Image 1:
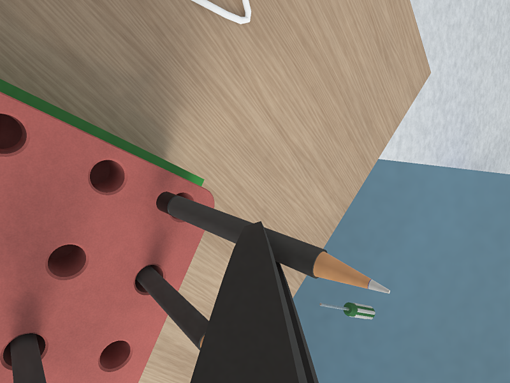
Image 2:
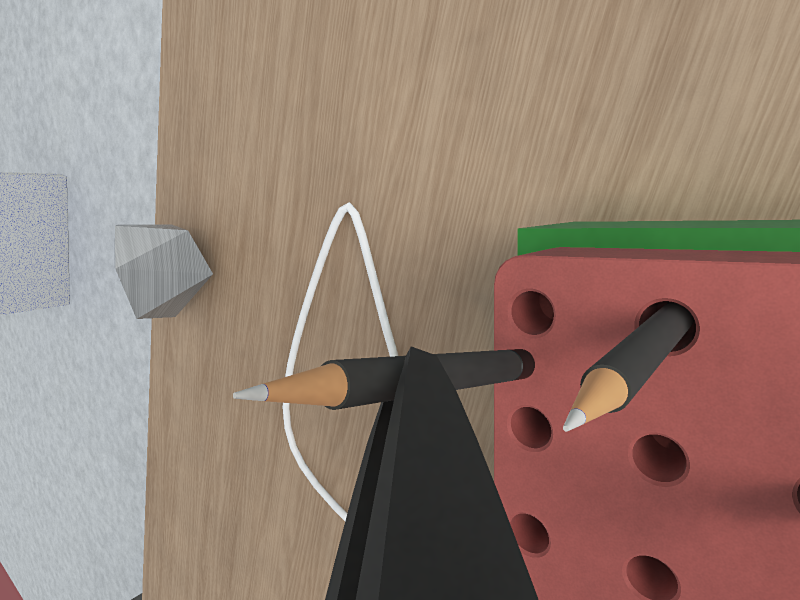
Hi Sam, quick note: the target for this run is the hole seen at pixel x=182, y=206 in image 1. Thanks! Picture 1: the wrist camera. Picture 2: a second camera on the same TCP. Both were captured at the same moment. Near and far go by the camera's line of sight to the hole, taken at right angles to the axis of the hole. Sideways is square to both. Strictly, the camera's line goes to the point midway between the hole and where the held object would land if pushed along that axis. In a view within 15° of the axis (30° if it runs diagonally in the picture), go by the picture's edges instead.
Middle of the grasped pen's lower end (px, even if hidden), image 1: (163, 201)
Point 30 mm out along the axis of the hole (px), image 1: (211, 220)
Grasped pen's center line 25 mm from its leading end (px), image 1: (196, 214)
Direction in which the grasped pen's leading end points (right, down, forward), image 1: [-0.76, -0.22, 0.62]
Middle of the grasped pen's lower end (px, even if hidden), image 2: (522, 363)
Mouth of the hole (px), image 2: (530, 313)
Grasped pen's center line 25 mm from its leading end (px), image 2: (485, 367)
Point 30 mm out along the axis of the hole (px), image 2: (490, 331)
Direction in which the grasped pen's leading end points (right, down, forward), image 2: [0.62, 0.05, 0.78]
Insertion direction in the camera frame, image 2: [0.60, -0.16, 0.78]
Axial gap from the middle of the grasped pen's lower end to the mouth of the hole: 8.1 mm
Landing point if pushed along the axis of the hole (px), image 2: (531, 357)
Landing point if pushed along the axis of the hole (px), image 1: (157, 197)

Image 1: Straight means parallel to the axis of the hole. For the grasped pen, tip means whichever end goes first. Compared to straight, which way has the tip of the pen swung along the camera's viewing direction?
Toward the camera

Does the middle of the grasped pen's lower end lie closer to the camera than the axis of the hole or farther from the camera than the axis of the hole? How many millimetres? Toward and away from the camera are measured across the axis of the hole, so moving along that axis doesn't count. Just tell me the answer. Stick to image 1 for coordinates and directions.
15.4 mm closer
